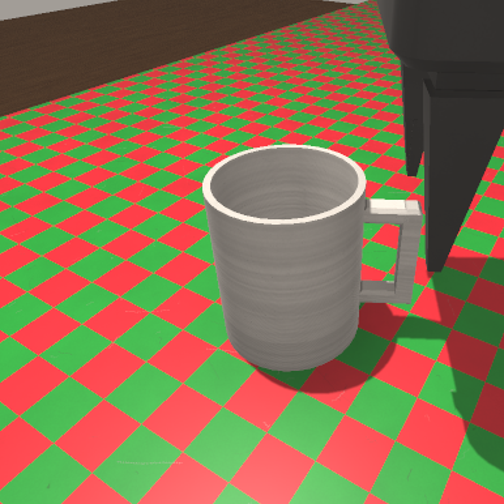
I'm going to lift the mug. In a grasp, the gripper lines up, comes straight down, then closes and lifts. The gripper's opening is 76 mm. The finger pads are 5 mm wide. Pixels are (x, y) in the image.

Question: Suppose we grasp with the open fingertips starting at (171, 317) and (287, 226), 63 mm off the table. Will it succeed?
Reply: Yes.
